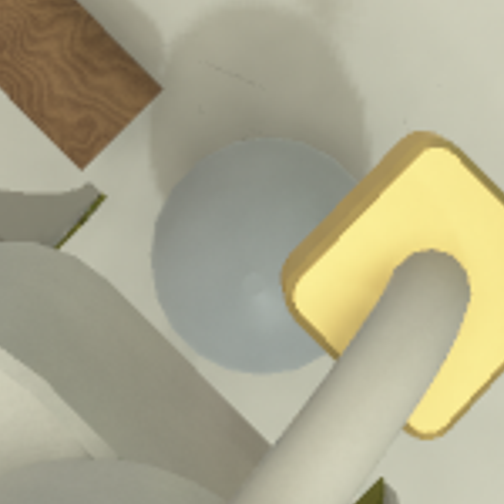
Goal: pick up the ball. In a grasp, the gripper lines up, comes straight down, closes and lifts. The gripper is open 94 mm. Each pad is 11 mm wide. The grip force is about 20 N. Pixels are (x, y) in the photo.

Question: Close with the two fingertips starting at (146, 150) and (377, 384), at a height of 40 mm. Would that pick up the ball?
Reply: Yes.
